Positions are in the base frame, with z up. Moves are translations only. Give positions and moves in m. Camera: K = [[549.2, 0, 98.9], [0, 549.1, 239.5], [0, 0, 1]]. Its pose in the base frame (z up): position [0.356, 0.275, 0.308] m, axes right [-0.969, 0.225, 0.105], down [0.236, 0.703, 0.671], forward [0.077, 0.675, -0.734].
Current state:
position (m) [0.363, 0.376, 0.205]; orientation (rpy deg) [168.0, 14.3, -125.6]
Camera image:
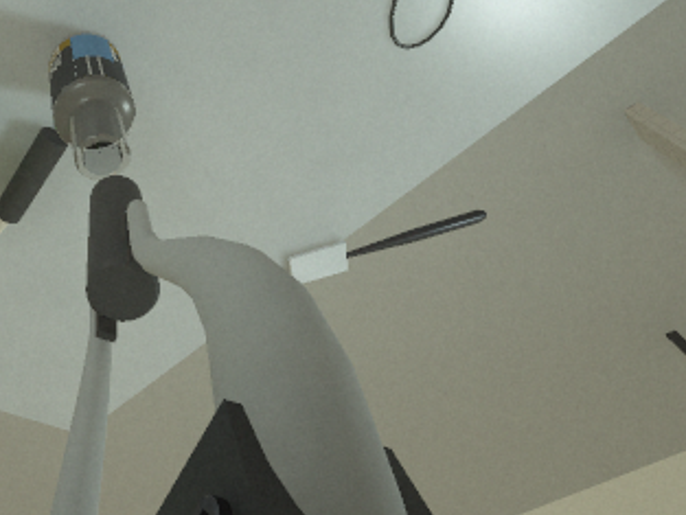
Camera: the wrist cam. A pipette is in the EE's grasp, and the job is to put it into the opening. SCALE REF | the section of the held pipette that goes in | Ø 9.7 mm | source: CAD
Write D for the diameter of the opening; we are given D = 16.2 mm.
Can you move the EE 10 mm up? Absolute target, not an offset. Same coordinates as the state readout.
[0.363, 0.376, 0.215]

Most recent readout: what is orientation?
[168.0, 14.3, -125.6]

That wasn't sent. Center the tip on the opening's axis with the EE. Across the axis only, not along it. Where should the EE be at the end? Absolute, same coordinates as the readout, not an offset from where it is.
[0.366, 0.379, 0.205]
